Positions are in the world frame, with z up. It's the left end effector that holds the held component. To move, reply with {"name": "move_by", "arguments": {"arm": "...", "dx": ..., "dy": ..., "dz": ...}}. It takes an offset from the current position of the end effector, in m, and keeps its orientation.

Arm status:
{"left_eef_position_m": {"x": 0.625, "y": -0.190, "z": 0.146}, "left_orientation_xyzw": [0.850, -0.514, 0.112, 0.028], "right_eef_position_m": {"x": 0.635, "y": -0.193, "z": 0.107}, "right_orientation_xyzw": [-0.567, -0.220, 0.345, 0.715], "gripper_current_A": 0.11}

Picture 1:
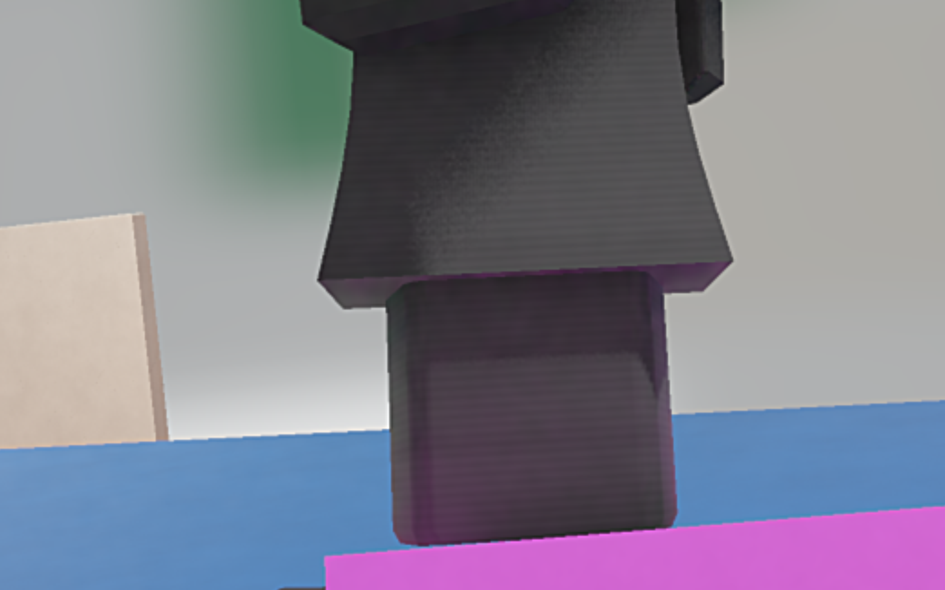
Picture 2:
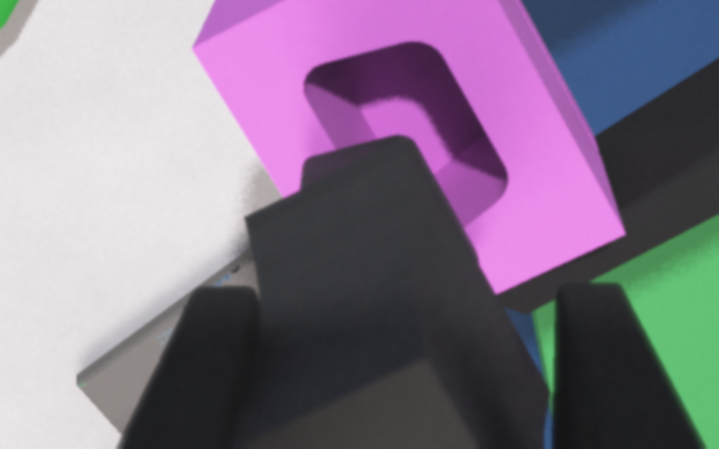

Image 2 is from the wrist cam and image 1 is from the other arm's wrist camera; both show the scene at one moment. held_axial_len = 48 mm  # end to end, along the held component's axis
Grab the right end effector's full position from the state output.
{"x": 0.635, "y": -0.193, "z": 0.107}
